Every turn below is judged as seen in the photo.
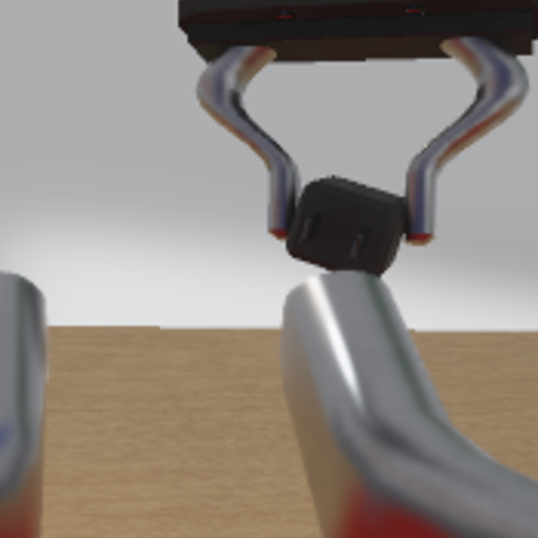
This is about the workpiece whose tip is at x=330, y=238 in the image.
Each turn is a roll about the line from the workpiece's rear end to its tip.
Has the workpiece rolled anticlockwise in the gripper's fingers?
No
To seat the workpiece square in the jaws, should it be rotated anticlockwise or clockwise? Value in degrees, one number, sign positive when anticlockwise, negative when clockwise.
17.4
